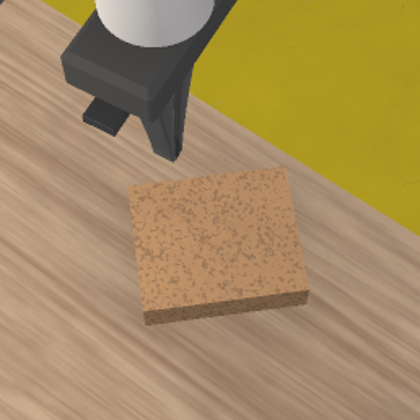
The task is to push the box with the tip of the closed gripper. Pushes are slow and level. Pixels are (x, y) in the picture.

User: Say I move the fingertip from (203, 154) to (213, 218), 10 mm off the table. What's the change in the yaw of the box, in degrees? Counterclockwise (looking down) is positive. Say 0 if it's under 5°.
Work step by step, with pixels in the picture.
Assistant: In the picture, it goes mostly down.
The center of mass is at (216, 244).
The push's line passes through the center of mass.
Pushing down, through the center of mass, slides it with almost no turn.
Answer: 0
